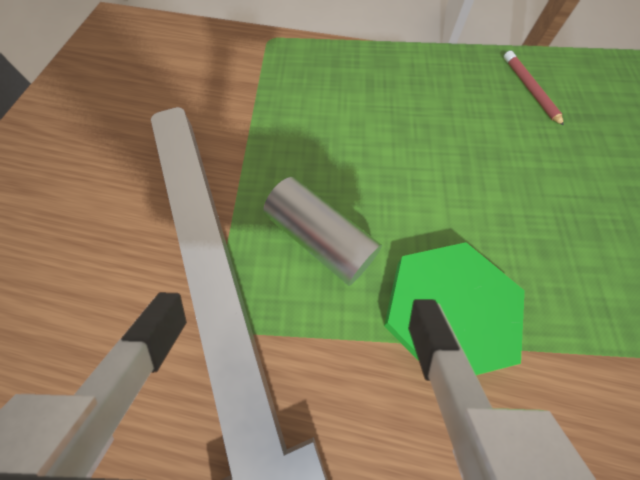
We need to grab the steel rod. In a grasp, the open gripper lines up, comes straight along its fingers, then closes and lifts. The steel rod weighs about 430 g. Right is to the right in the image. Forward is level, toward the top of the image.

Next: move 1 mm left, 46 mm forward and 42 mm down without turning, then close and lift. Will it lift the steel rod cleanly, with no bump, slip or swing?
No

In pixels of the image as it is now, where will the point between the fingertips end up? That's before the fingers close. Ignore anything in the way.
[302, 241]
